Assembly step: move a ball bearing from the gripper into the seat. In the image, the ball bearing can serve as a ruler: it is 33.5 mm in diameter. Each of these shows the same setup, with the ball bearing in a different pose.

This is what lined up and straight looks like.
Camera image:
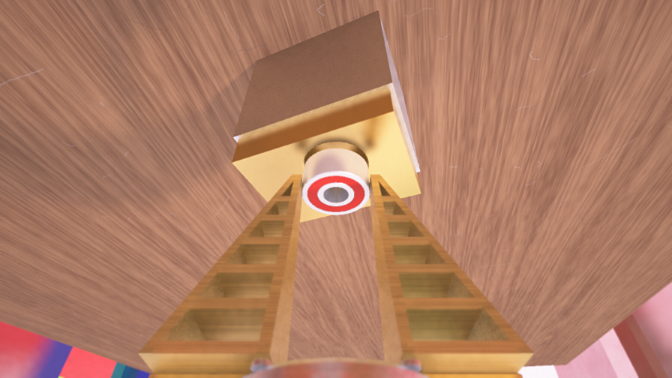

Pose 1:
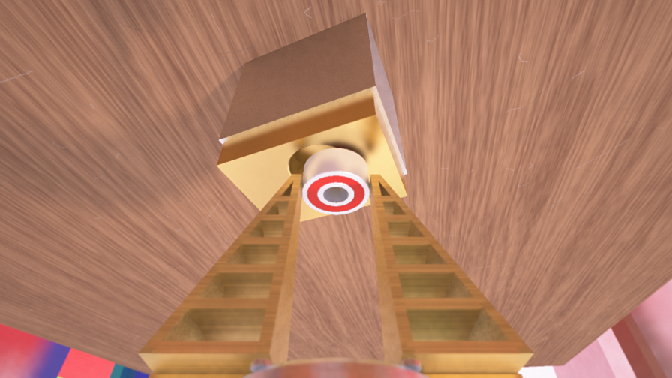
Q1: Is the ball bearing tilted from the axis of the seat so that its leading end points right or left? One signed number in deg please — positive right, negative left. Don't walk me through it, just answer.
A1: 0

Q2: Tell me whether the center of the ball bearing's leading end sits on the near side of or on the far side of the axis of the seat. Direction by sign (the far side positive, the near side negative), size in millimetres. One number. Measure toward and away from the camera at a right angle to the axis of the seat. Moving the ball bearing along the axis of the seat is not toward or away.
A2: -1.2

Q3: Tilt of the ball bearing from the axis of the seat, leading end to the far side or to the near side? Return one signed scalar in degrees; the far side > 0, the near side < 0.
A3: 0

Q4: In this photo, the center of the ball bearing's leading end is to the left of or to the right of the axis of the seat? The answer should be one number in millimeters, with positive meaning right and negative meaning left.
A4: +8.0
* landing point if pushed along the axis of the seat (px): [336, 168]

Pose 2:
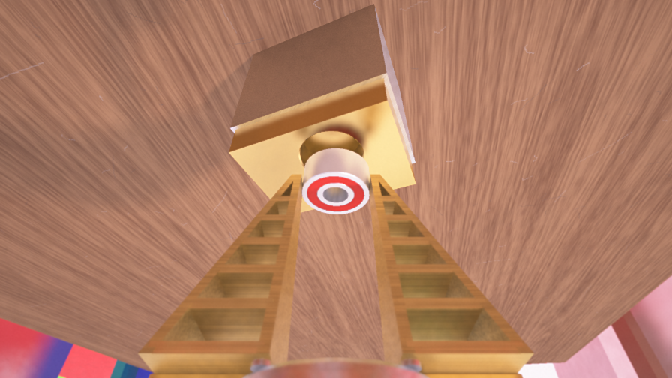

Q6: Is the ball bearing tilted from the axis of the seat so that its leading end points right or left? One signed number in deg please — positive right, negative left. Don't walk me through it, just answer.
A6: +2

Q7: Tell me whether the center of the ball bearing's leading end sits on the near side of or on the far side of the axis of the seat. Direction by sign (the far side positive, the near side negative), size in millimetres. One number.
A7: +1.4

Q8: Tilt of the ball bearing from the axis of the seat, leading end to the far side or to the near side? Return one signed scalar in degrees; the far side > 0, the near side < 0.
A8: -1

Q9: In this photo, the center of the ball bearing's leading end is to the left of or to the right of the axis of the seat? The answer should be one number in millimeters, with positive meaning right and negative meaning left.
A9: +2.9
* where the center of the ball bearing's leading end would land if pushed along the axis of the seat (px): [336, 158]

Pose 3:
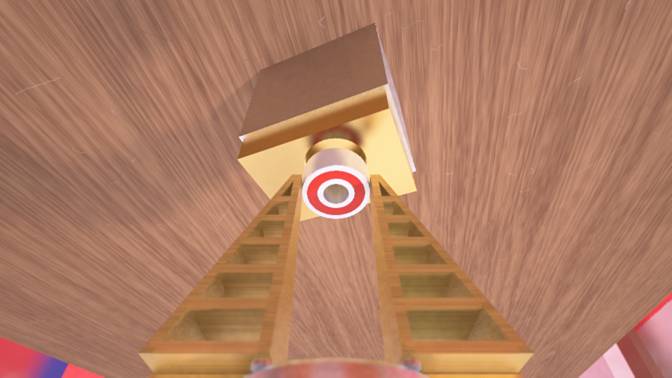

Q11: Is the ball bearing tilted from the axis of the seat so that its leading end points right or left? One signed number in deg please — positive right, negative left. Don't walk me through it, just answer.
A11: 0

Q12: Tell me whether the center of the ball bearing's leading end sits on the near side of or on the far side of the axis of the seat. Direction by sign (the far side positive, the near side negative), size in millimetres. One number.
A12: -3.8

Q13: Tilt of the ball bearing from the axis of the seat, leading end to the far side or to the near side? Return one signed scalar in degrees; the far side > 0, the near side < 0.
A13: +8

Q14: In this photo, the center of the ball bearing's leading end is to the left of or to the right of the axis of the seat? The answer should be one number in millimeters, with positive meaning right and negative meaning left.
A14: +0.1
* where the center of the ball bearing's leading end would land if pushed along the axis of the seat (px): [335, 158]

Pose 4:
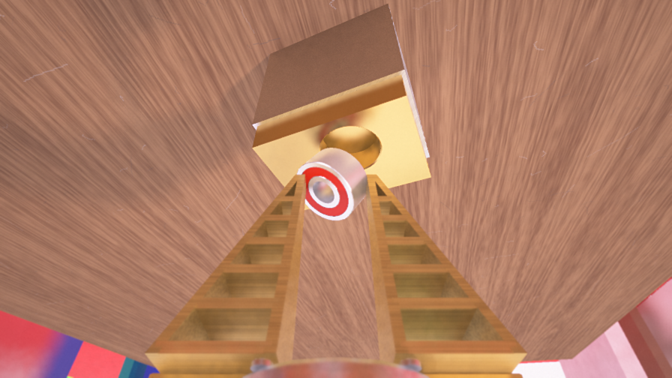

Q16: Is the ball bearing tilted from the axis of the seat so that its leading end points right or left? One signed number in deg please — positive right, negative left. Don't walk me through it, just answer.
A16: +31

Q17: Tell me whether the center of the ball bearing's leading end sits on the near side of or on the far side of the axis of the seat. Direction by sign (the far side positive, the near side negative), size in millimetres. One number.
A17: +0.2

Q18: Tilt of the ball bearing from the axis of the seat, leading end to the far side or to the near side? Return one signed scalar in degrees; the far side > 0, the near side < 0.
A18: +14

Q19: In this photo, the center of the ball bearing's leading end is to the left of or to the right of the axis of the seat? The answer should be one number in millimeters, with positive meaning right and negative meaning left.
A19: -6.3
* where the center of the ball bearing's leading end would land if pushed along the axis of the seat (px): [339, 151]

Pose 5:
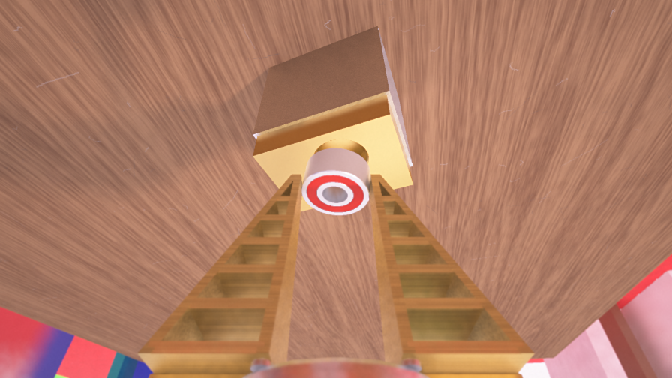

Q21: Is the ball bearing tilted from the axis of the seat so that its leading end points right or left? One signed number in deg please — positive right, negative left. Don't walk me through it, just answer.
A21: +6

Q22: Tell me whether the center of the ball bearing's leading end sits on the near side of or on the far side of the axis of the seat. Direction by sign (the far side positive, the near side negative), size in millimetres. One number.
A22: -20.3

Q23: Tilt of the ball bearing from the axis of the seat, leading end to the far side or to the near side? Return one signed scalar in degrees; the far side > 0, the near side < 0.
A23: +1

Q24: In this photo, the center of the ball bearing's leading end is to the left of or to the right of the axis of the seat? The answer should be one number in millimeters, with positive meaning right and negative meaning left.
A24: -1.7
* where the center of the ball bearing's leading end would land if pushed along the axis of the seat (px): [337, 135]

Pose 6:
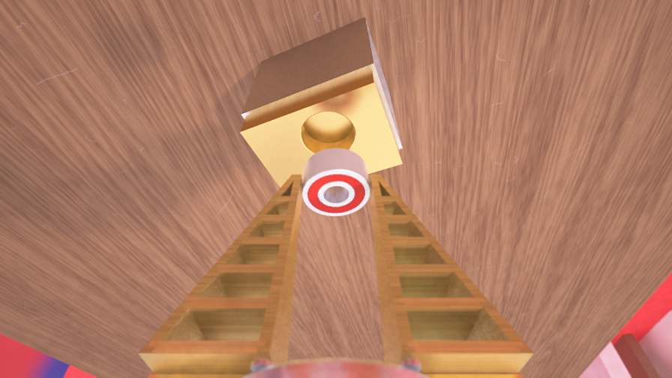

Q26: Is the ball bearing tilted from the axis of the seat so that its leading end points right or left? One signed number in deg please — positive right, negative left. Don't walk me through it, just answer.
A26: -2

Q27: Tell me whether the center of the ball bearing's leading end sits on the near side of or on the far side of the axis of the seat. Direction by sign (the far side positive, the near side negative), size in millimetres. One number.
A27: -6.0

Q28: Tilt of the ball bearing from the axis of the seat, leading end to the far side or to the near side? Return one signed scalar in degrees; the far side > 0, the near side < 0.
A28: -2

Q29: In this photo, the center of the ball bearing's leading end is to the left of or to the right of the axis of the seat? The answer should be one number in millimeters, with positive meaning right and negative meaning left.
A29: +4.2
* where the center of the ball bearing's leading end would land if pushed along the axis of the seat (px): [335, 128]
